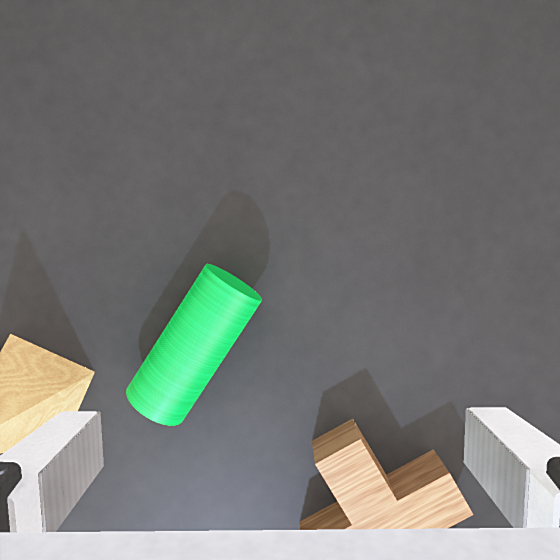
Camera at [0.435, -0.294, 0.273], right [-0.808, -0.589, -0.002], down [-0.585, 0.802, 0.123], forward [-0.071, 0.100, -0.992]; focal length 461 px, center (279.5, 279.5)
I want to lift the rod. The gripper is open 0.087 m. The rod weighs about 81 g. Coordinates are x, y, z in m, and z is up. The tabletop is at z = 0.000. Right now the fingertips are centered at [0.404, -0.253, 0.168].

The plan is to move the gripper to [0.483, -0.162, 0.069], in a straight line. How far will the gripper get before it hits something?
All the way

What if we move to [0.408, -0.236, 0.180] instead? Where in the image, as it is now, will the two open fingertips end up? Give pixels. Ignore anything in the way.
[21, 514] and [424, 511]

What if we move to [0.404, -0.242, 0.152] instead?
[103, 441] and [417, 438]
